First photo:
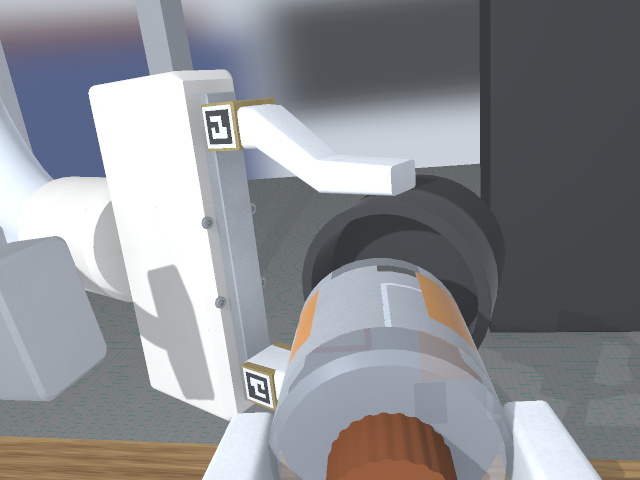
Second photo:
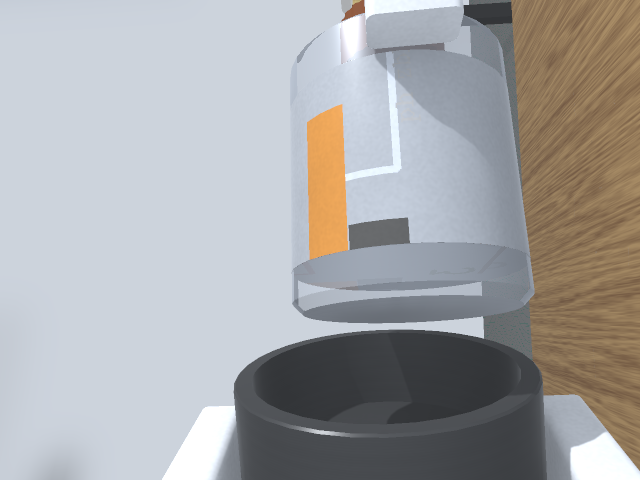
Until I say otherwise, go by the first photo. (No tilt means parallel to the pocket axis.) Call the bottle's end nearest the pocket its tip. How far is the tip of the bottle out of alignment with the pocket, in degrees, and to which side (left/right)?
19.5 degrees, left

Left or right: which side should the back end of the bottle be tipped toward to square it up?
Left

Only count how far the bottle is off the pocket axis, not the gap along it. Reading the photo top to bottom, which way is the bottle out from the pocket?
Toward the bottom
